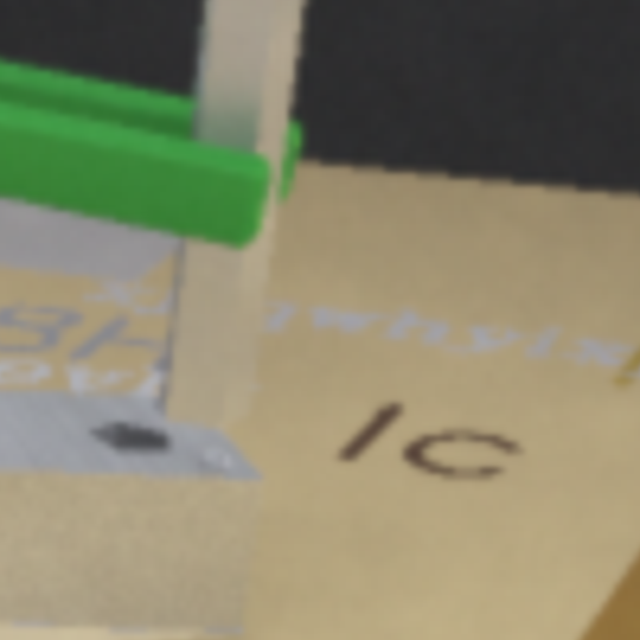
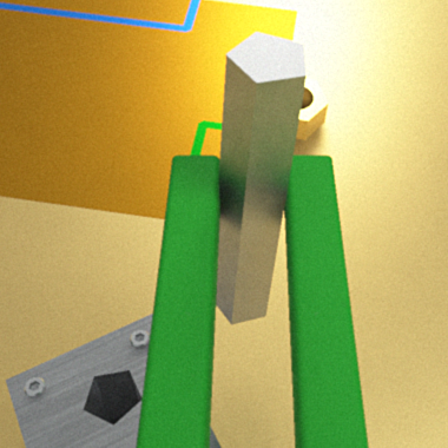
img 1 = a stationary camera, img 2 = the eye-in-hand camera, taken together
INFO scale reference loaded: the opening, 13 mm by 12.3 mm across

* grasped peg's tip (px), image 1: (201, 410)
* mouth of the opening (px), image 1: (131, 437)
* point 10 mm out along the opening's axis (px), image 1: (141, 373)
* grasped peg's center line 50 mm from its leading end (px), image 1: (243, 64)
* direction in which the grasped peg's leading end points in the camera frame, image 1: [-0.03, 0.91, 0.40]
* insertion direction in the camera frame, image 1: [-0.08, 0.94, 0.32]
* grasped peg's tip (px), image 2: (241, 300)
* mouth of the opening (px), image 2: (112, 395)
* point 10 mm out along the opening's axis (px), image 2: (104, 373)
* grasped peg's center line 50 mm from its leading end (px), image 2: (260, 134)
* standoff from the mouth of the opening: 1.6 cm
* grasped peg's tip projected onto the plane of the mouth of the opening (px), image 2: (243, 337)
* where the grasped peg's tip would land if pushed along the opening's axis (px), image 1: (185, 516)

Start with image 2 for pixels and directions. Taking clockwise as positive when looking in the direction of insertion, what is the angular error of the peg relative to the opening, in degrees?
28°

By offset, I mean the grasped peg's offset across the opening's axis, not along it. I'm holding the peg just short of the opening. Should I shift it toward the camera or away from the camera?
I should shift it toward the camera.

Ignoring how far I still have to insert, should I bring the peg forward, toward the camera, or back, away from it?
I should bring it forward.

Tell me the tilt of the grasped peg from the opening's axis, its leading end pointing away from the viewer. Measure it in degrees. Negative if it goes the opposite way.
+2

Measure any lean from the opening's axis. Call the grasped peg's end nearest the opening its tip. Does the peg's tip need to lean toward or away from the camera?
It needs to lean toward the camera.

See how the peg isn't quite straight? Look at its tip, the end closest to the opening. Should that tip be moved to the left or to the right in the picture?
Right

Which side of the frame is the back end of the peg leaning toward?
Right

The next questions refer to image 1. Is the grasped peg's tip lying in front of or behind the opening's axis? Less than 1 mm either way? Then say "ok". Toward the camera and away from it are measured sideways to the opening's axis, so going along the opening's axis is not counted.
in front

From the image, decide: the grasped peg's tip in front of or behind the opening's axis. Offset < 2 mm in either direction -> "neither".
in front
